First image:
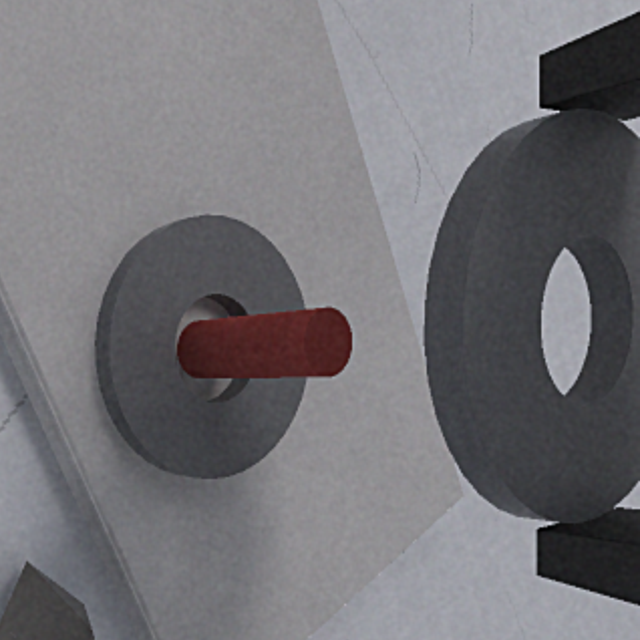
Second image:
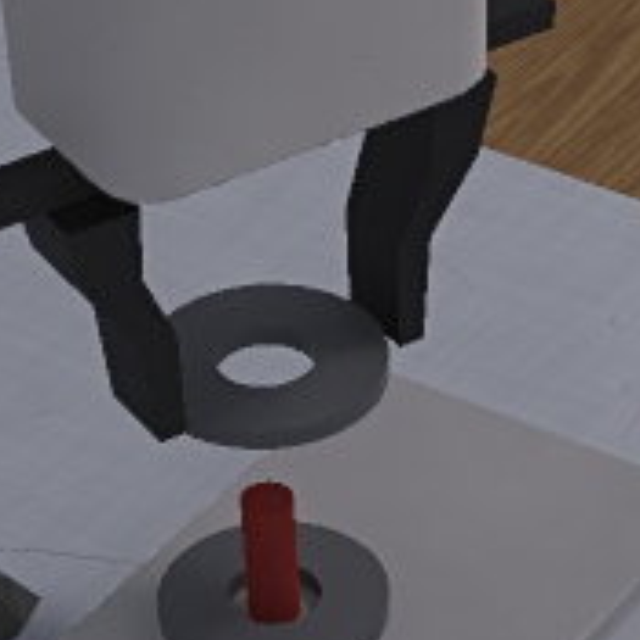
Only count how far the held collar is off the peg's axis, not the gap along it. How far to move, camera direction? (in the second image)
1.0 mm away from the camera.
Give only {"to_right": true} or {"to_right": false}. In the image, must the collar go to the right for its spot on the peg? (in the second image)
{"to_right": false}
